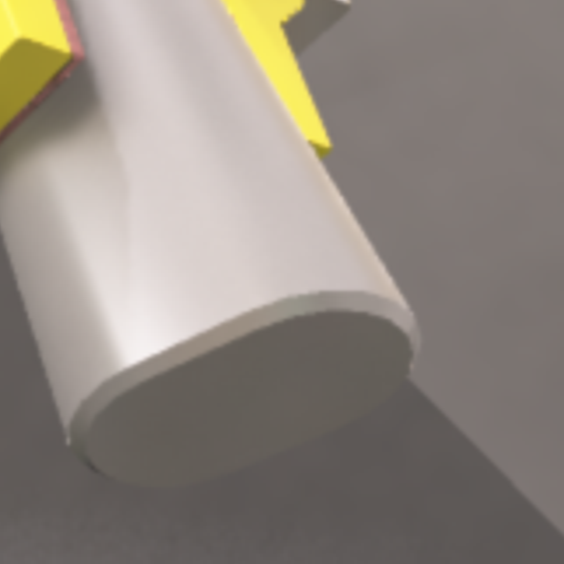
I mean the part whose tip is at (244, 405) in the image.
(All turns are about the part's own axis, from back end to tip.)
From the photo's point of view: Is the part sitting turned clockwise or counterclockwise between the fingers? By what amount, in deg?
clockwise, 26°
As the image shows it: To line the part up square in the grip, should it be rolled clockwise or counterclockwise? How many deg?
counterclockwise, 26°
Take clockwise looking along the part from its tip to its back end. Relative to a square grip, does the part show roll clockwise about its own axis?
yes
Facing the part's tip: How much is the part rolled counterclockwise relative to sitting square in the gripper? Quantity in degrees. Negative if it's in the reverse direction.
-26
